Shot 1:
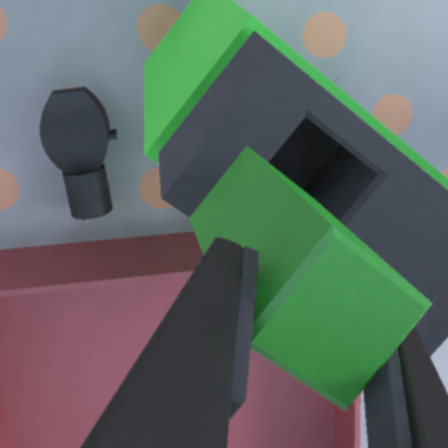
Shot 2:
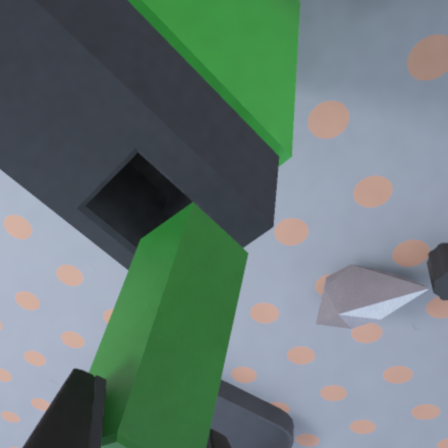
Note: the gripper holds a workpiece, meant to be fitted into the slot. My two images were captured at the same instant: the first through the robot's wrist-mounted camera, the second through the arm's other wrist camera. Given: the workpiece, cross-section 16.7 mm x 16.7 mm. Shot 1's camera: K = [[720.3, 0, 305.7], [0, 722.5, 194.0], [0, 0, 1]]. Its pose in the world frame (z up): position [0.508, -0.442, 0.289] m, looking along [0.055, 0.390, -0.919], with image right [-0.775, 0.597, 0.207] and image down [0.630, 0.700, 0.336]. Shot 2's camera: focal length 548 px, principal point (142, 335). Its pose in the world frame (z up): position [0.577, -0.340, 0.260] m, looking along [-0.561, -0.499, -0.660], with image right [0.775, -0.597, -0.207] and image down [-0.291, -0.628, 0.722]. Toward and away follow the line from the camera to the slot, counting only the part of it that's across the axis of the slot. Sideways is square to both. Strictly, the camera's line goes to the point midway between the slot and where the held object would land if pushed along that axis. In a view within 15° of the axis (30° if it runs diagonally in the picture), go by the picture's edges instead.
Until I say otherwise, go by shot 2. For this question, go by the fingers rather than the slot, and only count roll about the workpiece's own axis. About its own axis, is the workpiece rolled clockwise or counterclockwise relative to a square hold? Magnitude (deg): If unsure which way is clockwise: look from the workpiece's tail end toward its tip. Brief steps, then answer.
Across its tip, its midline runs from (169, 221) to (217, 264)
Square in the fingers, that would run from (165, 225) to (222, 260)
So it's rolled about 12° clockwise
Final answer: Clockwise, 12 deg

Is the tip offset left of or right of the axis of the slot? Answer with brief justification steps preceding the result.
Tip at (194, 243), slot at (142, 211)
Gap along the axis ≈ 9.1 mm
Pushed straight in, it lands at (200, 218)
Its miss has a component of 57.4 px right
Scale that way ≈ 4.37 px/mm
Offset = 57.4 / 4.37 = 13.1 mm
Final answer: Right

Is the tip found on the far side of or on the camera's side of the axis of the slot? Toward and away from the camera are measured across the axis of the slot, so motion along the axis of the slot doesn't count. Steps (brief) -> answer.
Shot 2: tip at (194, 243), slot at (142, 211)
Shot 1: tip at (252, 207), slot at (312, 186)
Let g be the gap along the axis, d the offset away from shot 2's camera, and s the offset to the right in shot 2
s ≈ 13.1 mm
In shot 2 it looks 2.3 mm out along the axis: 0.6 g + 0.8 d - 0.07 s = 2.3
In shot 1 it looks -2.9 mm out along the axis: 0.39 g - 0.67 d - 0.63 s = -2.9
Solving: g = 9.0 mm, d = -2.7 mm
Final answer: Camera's side

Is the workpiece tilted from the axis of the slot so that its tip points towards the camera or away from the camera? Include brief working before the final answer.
Tip at (194, 243)
30 mm back along its center line: (160, 353)
If it were straight, that would be at (170, 345)
The difference has a component of 12.0 px away from the camera
At about 3.58 px/mm, that's 12.0 / 3.58 = 3.4 mm
Its tail end leans asin(3.4 / 30) = 7° that way, so its tip points towards the camera
Final answer: Towards
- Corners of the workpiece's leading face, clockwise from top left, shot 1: (246, 151), (307, 199), (257, 261), (195, 216)
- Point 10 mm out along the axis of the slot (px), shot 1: (323, 204)
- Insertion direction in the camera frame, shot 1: [-0.21, -0.34, 0.92]
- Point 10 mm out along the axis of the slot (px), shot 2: (132, 238)
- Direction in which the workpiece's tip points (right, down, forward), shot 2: [0.26, -0.78, 0.57]
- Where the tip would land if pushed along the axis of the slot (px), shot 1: (245, 191)
